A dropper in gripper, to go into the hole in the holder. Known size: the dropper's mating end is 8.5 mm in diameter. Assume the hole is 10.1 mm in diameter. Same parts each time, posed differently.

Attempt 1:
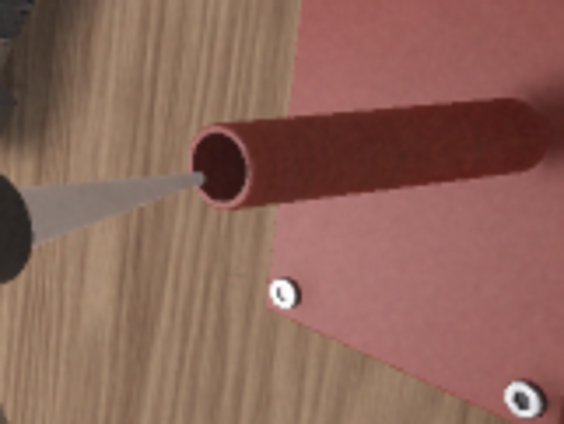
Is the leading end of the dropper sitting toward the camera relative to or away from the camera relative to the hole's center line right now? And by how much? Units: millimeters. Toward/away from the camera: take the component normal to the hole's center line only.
Away, 1.4 mm
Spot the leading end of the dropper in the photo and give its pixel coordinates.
(199, 178)
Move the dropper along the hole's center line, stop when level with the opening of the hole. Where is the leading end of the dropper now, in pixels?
(212, 176)
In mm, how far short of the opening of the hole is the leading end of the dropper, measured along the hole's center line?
2.6 mm

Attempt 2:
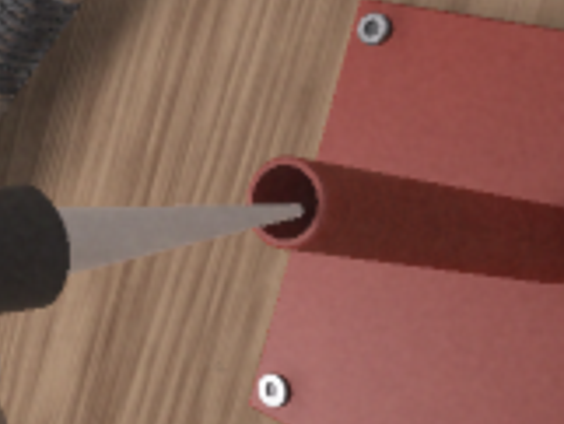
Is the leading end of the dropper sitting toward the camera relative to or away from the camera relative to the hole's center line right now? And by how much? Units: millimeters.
Toward, 2.4 mm
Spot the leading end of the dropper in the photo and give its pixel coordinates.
(297, 210)
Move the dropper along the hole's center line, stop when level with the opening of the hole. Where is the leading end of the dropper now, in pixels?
(298, 210)
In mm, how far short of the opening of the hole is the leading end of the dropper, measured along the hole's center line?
0.3 mm

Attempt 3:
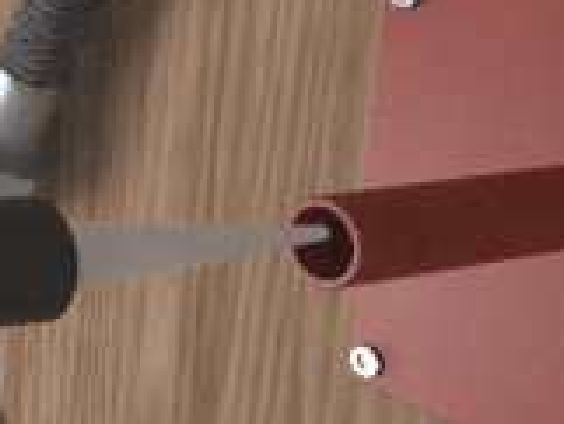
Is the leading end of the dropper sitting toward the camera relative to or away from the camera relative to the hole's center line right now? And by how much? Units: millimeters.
Toward, 5.7 mm
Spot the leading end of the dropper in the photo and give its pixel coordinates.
(323, 233)
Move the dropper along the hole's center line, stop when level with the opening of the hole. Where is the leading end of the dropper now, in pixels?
(354, 228)
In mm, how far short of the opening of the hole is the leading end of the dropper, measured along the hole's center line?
5.6 mm

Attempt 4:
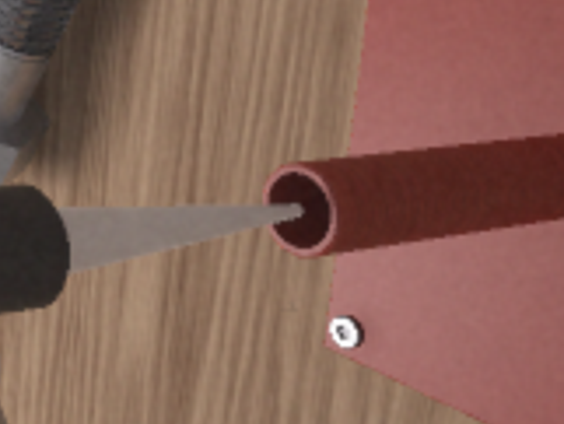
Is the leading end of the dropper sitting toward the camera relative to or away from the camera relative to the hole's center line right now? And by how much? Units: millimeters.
0.0 mm
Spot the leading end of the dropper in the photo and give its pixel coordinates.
(297, 210)
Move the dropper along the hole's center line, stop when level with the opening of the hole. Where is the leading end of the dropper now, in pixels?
(298, 210)
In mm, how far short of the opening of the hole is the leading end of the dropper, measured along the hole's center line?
0.1 mm

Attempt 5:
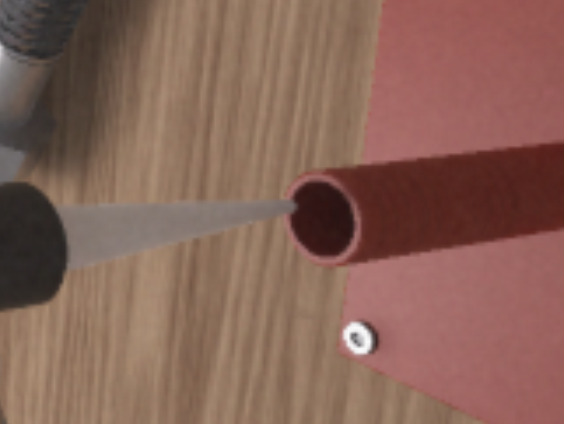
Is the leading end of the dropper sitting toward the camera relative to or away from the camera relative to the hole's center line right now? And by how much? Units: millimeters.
Away, 3.4 mm
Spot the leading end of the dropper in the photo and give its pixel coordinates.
(290, 206)
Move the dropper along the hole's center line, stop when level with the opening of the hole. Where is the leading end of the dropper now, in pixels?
(295, 205)
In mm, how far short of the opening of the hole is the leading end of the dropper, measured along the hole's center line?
0.9 mm

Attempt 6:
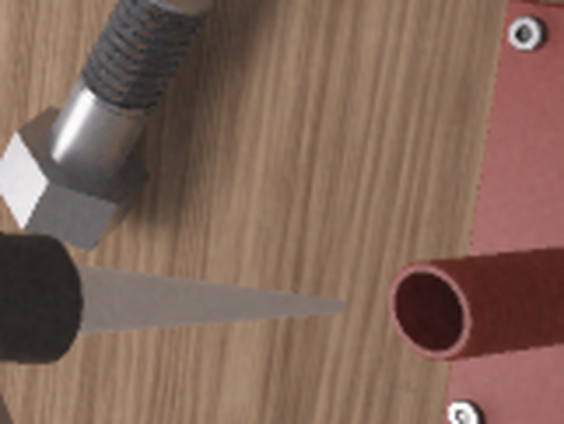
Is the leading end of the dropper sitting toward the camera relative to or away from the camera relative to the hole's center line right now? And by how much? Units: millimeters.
Away, 1.9 mm
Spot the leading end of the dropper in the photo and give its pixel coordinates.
(340, 306)
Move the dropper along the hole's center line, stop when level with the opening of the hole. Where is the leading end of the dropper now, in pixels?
(411, 298)
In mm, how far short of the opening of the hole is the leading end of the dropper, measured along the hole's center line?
12.1 mm
